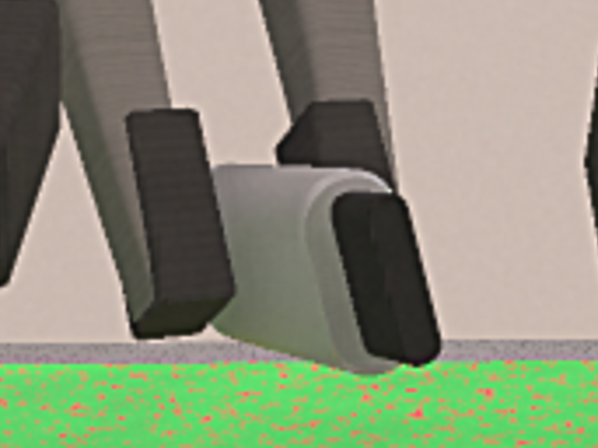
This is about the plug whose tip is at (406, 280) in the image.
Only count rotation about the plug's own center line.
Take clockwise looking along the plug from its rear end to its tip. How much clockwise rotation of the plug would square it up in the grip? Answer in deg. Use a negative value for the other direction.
-13

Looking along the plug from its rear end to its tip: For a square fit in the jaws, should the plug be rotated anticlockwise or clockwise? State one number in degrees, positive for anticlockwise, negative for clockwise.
13

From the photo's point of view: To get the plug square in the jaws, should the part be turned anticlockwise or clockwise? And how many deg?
13° clockwise
